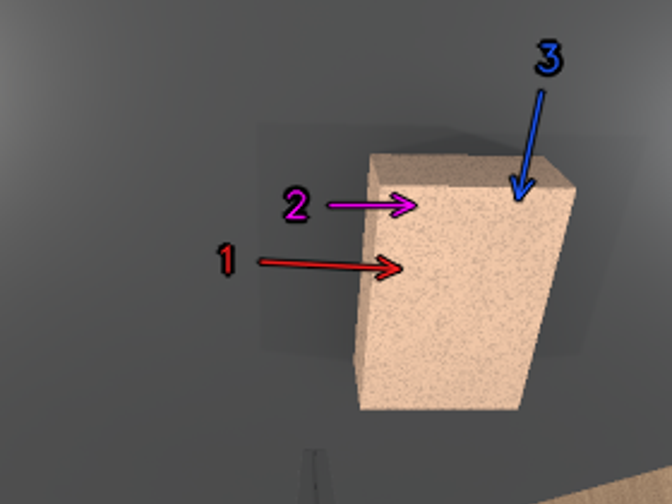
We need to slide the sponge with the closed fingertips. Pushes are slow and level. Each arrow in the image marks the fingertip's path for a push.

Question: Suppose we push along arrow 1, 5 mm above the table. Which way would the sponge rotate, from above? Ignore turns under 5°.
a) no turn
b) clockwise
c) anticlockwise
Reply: a
